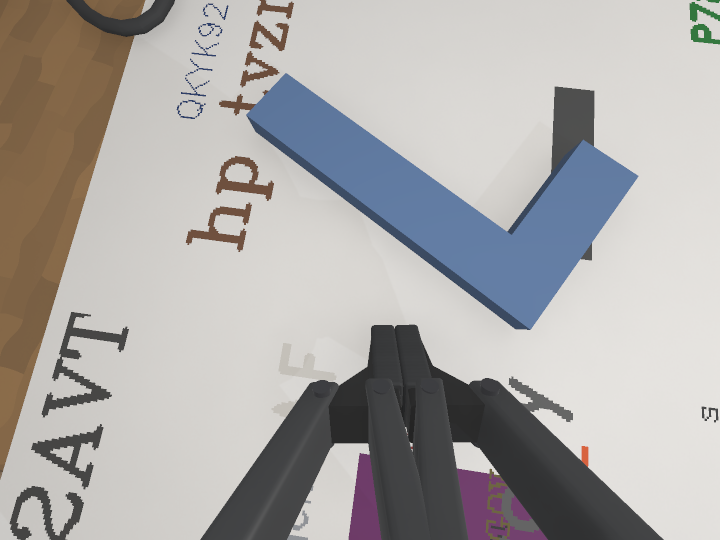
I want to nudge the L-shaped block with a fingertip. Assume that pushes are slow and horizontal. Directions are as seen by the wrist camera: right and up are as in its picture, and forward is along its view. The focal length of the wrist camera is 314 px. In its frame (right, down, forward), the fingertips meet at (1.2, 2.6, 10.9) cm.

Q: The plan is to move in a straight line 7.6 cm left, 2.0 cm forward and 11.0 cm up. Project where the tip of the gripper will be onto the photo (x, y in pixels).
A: (203, 65)

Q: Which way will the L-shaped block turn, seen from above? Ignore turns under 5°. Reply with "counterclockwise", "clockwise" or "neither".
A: neither
